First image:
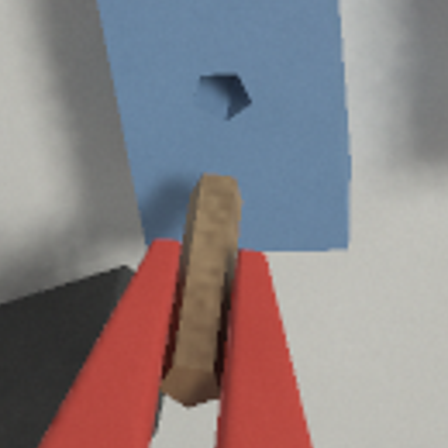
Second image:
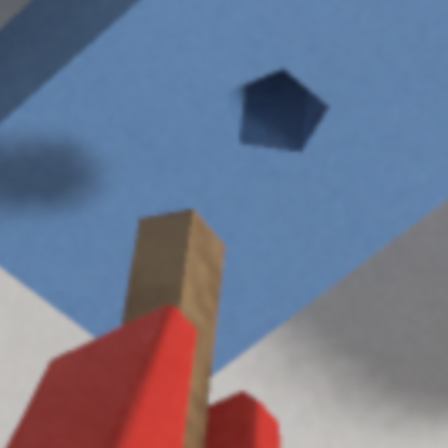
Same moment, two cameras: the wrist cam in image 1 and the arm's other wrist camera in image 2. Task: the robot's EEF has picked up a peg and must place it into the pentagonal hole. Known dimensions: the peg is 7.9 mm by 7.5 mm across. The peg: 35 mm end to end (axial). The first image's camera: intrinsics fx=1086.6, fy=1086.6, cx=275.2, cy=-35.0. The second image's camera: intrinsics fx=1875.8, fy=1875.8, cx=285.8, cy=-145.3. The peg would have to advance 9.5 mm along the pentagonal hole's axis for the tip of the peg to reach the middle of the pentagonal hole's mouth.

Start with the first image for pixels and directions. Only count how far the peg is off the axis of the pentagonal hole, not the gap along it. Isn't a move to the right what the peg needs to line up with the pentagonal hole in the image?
No

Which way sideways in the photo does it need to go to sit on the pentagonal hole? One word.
left

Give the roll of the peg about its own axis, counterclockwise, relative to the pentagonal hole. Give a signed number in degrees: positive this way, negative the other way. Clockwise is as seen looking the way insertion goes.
-13

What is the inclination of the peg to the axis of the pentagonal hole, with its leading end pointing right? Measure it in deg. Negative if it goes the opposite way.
-2

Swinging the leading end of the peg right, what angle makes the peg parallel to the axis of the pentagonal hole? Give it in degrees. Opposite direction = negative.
2

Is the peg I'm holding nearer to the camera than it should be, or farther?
It's farther than it should be.

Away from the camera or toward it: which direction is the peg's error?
Away from the camera.
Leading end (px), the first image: [217, 192]
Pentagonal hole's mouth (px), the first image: [221, 96]
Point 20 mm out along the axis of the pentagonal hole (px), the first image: [203, 182]
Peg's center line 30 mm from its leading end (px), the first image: [195, 354]
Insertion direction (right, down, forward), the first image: [0.08, -0.49, 0.87]
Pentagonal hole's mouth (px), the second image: [275, 112]
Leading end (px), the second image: [177, 242]
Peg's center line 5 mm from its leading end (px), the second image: [171, 282]
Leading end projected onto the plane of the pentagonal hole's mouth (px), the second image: [188, 174]
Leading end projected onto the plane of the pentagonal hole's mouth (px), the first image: [224, 151]

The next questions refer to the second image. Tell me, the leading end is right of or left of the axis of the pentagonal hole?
Left

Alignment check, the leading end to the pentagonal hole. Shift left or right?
Right
